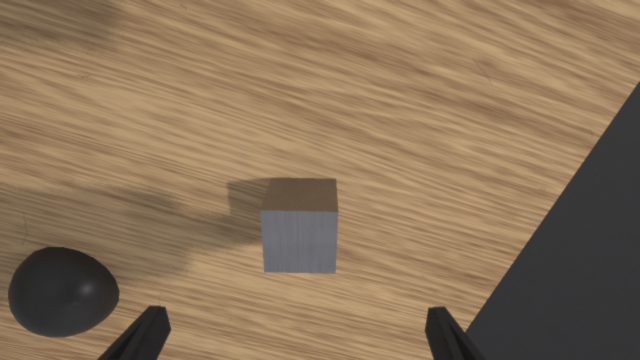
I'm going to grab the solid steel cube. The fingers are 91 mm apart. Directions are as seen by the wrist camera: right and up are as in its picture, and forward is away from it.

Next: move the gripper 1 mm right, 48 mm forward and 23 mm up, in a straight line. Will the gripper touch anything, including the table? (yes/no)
no
